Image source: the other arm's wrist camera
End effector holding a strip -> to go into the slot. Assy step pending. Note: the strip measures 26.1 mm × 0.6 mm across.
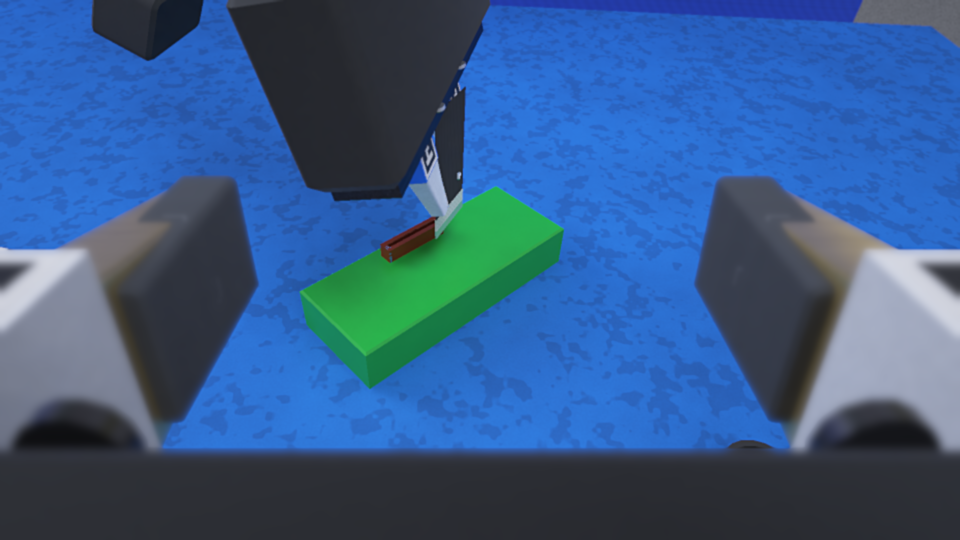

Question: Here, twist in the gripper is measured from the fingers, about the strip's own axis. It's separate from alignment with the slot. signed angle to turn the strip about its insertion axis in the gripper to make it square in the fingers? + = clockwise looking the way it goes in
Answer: -13°

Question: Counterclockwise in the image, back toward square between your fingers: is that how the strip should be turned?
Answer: Yes

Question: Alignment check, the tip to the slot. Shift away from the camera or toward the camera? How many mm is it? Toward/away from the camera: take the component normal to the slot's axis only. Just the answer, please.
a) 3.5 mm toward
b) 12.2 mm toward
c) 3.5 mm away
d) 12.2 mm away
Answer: c

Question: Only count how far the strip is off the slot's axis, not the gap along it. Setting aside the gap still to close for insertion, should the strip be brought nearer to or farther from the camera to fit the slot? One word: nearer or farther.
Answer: farther

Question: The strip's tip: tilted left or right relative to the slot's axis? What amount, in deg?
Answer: 0°

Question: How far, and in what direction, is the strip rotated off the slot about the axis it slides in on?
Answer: 22 degrees counterclockwise

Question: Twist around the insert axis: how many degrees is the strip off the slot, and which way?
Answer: 22°, counterclockwise

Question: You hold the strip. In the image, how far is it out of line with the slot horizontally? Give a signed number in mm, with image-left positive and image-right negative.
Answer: -16.5 mm

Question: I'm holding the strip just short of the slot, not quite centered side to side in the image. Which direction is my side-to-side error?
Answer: Rightward.
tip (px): (449, 222)
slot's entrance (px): (412, 232)
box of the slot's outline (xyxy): [387, 219, 436, 246]
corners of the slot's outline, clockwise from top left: (387, 244), (434, 219), (436, 221), (390, 246)
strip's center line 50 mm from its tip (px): (450, 121)
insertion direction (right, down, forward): [-0.04, 0.73, 0.68]
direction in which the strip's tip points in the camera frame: [-0.04, 0.74, 0.67]
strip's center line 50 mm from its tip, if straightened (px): (450, 121)
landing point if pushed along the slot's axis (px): (448, 237)
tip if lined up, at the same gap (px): (412, 217)
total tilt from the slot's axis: 0°
